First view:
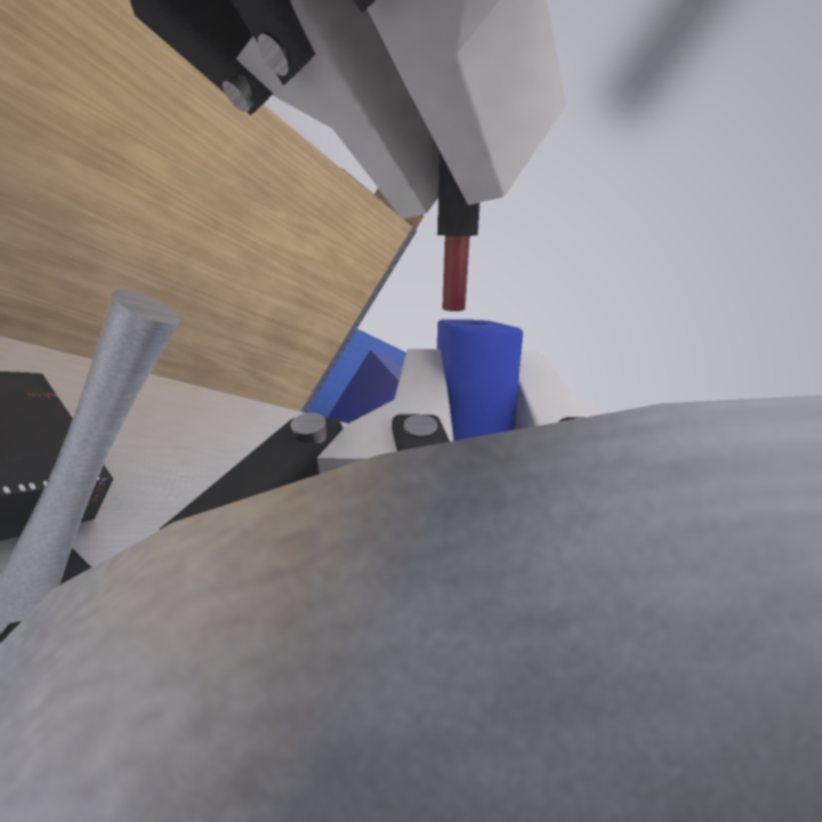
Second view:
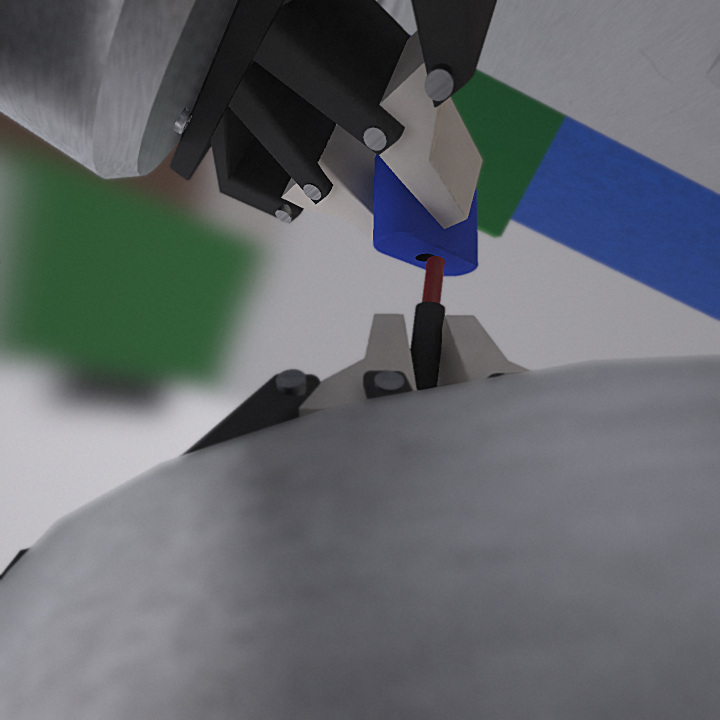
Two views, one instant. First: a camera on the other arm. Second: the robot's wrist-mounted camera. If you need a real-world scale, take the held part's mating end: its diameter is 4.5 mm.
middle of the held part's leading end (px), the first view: (453, 309)
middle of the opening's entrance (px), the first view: (475, 323)
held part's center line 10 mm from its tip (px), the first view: (456, 252)
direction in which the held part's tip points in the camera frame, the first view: [0.00, 0.89, 0.45]
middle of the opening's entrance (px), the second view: (425, 257)
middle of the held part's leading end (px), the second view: (435, 260)
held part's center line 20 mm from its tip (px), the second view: (427, 336)
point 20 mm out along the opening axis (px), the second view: (425, 332)
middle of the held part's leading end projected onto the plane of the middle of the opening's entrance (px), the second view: (435, 250)
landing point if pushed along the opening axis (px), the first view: (452, 323)
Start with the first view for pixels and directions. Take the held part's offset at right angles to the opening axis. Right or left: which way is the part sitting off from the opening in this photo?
left
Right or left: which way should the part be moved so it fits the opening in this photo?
right
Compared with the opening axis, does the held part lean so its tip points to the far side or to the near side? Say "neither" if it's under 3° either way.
far side
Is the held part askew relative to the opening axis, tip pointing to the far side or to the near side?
far side
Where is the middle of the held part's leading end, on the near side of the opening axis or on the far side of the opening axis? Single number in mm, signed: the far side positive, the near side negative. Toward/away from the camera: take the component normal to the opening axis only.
-2.0
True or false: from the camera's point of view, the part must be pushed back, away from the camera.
True
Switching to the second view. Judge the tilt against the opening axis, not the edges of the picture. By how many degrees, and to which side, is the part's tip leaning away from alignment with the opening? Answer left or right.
6.0 degrees, right
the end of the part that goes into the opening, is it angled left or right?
right
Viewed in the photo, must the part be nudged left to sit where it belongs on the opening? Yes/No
Yes
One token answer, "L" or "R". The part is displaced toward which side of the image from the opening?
R
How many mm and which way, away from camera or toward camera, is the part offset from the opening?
4.0 mm toward the camera.
